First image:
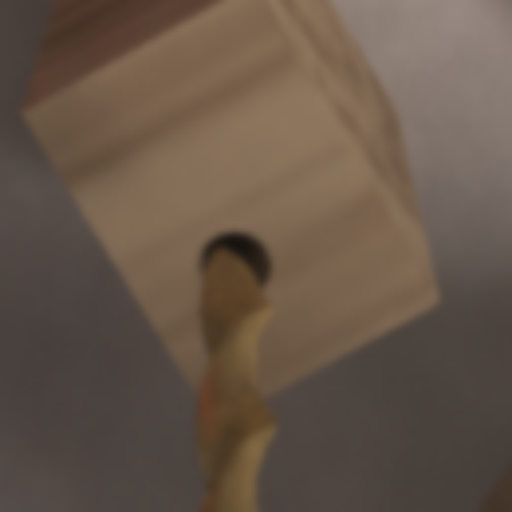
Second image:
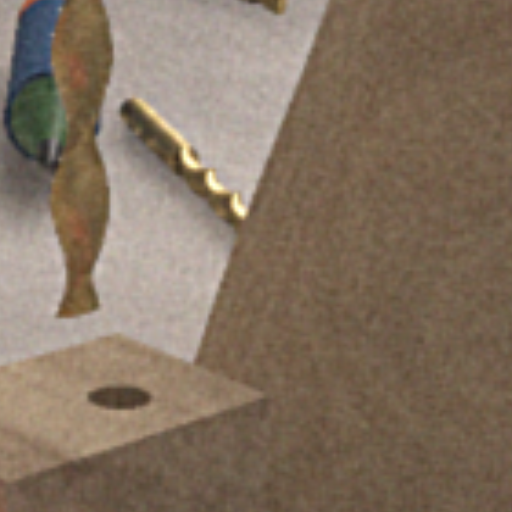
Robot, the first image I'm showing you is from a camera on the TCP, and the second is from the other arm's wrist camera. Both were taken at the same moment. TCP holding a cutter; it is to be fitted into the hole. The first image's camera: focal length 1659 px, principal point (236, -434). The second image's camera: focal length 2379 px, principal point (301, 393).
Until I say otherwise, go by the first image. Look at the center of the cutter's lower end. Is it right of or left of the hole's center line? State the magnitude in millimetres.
0.2 mm right
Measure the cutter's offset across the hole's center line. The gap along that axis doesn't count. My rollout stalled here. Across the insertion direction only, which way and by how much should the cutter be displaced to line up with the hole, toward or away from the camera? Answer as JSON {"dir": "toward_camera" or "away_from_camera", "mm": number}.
{"dir": "away_from_camera", "mm": 4.5}
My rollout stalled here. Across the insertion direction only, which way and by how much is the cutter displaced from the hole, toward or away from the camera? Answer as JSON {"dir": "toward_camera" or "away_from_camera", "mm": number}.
{"dir": "toward_camera", "mm": 4.5}
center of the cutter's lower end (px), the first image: (236, 277)
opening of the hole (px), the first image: (234, 266)
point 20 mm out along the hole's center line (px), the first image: (234, 399)
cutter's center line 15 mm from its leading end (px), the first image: (236, 382)
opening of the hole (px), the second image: (119, 397)
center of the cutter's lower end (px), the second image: (78, 310)
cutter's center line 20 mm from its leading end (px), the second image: (81, 120)
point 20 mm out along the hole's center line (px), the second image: (123, 213)
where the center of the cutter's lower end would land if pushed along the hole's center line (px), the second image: (77, 399)
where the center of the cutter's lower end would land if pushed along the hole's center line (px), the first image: (236, 220)
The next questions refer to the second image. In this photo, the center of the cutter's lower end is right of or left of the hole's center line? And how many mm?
4.4 mm left
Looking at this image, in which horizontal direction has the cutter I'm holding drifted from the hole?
To the left.
